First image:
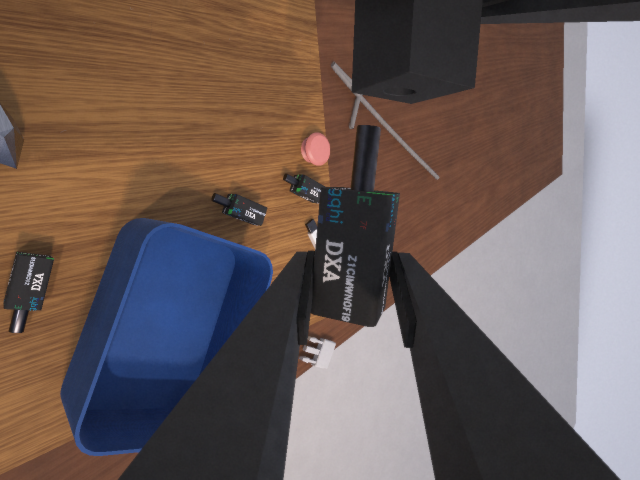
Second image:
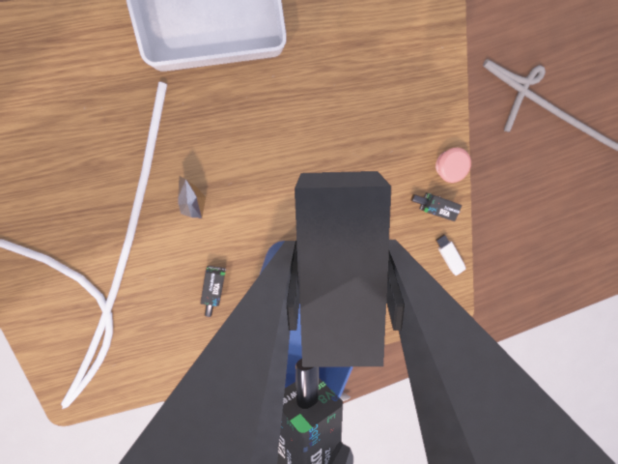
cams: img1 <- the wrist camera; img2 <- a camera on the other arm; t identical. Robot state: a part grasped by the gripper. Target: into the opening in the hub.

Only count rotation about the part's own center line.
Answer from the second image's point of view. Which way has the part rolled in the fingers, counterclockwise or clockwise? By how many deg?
16° clockwise
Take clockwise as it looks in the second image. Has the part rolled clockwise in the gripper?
Yes
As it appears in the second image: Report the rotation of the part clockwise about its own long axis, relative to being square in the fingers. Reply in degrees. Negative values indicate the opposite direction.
16
